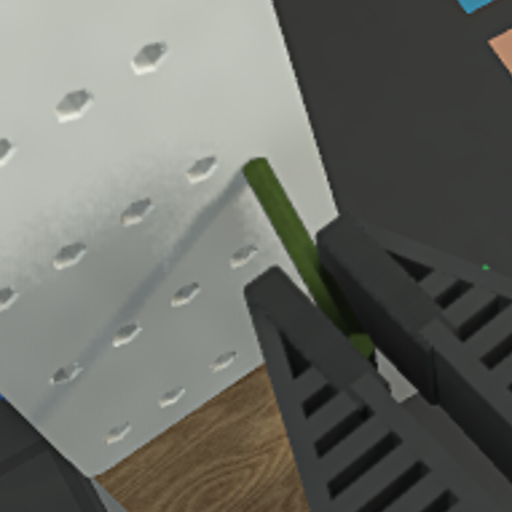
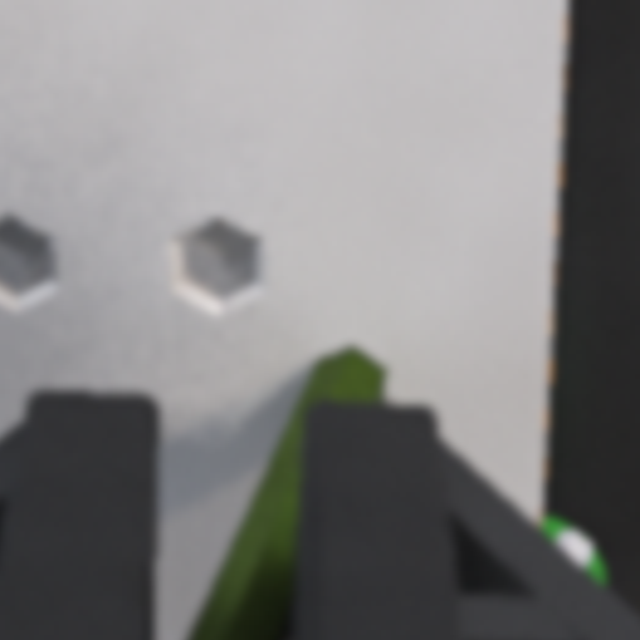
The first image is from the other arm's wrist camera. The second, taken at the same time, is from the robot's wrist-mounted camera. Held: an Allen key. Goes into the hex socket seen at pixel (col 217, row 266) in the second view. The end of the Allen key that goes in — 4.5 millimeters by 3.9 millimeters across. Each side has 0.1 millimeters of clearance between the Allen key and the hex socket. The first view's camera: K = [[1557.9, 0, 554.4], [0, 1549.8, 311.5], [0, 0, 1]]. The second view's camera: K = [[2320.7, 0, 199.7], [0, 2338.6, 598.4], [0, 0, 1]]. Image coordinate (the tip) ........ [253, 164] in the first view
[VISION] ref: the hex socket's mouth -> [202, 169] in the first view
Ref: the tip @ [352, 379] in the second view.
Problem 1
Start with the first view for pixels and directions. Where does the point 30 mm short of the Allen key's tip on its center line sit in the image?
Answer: [345, 326]
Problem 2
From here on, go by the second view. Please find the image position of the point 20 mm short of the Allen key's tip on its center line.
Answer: [266, 576]
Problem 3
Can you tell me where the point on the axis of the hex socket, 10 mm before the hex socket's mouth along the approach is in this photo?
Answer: [195, 352]
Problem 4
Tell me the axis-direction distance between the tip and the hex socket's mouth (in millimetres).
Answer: 0 mm
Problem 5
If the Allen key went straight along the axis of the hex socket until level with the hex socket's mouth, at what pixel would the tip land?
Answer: [352, 375]
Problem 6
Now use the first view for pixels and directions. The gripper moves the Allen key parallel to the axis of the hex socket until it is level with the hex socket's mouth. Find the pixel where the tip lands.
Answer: [252, 162]
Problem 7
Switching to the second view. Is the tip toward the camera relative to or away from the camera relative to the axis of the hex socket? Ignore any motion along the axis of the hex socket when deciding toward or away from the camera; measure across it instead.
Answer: Away
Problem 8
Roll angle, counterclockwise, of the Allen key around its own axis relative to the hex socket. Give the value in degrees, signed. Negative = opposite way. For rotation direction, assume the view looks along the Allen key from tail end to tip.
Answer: -3.7
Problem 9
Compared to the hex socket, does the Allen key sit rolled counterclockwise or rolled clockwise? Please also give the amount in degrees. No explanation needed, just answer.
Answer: Clockwise, 3.7 deg
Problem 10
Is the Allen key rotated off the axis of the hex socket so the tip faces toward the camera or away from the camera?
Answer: Toward
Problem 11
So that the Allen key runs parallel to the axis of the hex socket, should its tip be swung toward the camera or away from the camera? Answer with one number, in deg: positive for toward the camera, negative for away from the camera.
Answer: -1.7
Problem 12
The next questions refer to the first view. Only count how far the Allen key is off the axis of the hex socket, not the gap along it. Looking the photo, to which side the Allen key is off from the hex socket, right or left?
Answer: Right
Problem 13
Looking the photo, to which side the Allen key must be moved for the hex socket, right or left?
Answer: Left
